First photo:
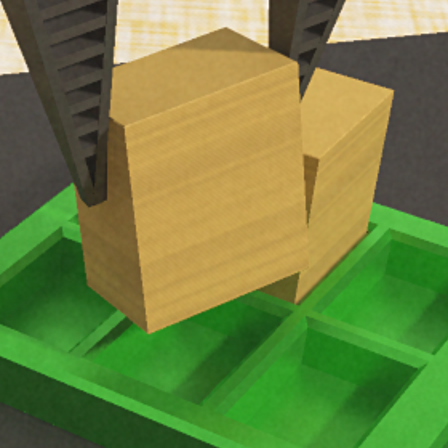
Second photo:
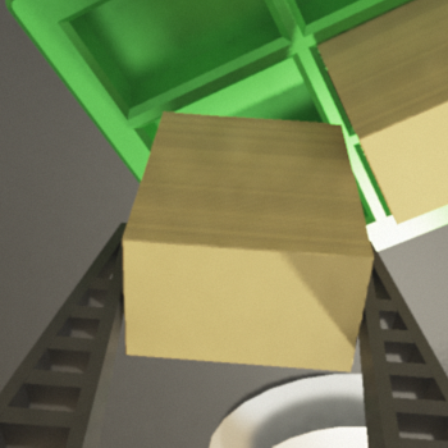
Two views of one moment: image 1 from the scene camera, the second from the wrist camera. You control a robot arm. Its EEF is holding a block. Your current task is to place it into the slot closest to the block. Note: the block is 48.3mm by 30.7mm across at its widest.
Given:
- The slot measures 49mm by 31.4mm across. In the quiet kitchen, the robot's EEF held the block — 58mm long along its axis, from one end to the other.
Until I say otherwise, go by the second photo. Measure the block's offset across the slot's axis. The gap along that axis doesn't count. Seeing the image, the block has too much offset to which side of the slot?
The right
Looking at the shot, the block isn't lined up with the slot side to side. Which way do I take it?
Left
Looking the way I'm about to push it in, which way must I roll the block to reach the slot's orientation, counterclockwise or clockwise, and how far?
Counterclockwise, 29°.
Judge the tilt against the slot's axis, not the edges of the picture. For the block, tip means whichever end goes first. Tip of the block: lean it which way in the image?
Left
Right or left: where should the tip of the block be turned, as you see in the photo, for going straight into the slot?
left
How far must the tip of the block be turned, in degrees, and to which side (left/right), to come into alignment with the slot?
7 degrees, left
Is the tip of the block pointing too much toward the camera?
No
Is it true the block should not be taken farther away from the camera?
No
